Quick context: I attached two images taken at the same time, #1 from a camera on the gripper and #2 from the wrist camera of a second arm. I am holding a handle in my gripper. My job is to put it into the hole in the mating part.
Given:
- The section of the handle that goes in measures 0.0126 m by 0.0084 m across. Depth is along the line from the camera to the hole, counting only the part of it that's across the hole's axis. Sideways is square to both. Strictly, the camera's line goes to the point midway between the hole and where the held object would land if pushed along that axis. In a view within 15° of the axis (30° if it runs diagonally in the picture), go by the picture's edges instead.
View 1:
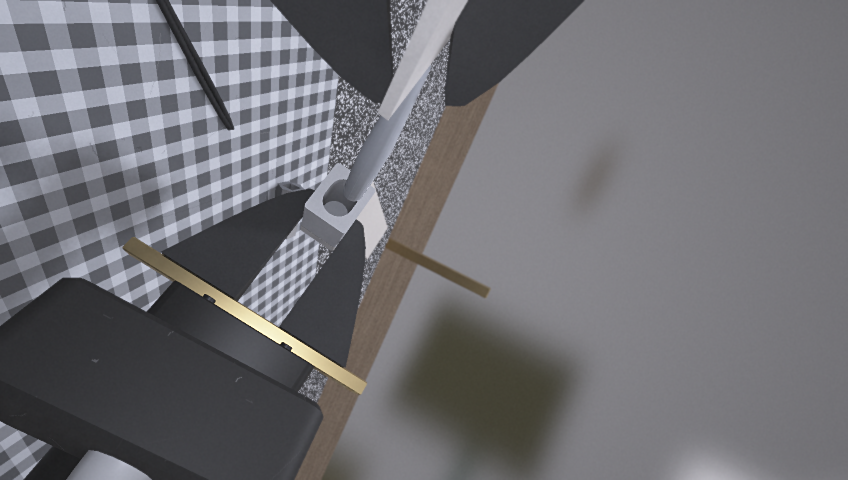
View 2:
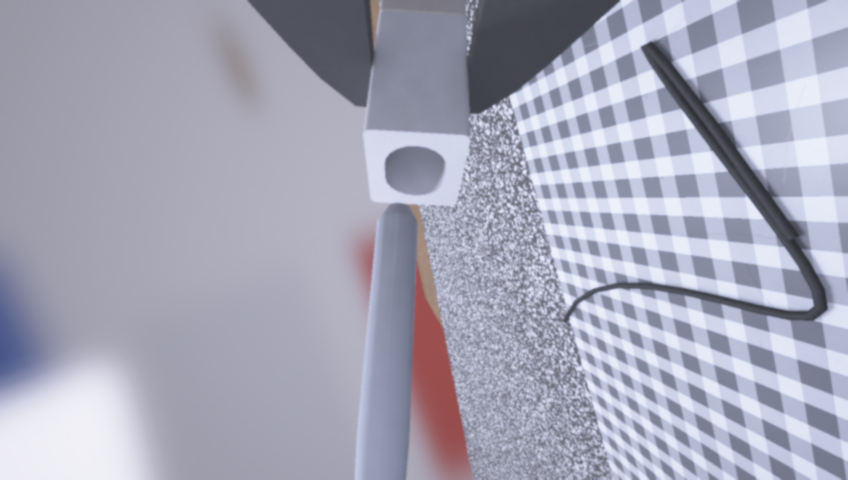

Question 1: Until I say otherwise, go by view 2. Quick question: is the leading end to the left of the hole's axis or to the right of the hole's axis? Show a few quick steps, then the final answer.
Leading end at [398, 212], hole at [415, 172]
Gap along the axis ≈ 8.0 mm
Pushed straight in, it lands at [401, 181]
Its miss has a component of 13.5 px to the left
Scale that way ≈ 4.56 px/mm
Offset = 13.5 / 4.56 = 3.0 mm
=> Left
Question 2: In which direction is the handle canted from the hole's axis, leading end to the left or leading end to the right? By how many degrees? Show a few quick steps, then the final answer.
Leading end at [398, 212]
30 mm back along its center line: [389, 354]
If it were straight, that would be at [388, 354]
The difference has a component of 0.5 px to the right
At about 5.58 px/mm, that's 0.5 / 5.58 = 0.1 mm
Its tail end leans asin(0.1 / 30) = 0° that way
=> 0 deg
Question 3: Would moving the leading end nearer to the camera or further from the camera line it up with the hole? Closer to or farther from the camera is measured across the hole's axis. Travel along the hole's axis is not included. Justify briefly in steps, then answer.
View 2: leading end at [398, 212], hole at [415, 172]
View 1: leading end at [354, 190], hole at [341, 197]
Let g be the gap along the axis, d the offset away from view 2's camera, and s the offset to the right in view 2
s ≈ -3.0 mm
In view 2 it looks 8.5 mm out along the axis: 0.8 g + 0.6 d + 0.01 s = 8.5
In view 1 it looks 5.2 mm out along the axis: 0.3 g + 0.93 d + 0.2 s = 5.2
Solving: g = 7.9 mm, d = 3.7 mm
=> Nearer
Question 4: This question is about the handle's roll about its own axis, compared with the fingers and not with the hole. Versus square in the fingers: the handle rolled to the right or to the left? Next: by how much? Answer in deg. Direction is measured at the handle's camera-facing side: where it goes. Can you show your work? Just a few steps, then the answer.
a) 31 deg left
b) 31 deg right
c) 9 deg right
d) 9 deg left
Across its leading end, its midline runs from [387, 211] to [410, 212]
Square in the fingers, that would run from [388, 214] to [409, 209]
So it's rolled about 31° to the right
=> b
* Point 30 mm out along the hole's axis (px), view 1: [352, 174]
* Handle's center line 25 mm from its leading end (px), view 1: [365, 169]
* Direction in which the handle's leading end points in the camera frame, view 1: [-0.32, 0.18, 0.93]
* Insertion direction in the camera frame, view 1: [-0.32, 0.18, 0.93]
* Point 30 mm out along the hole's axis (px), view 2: [408, 306]
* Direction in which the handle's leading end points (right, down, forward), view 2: [0.03, -0.88, 0.47]
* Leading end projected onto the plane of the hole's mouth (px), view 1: [351, 195]
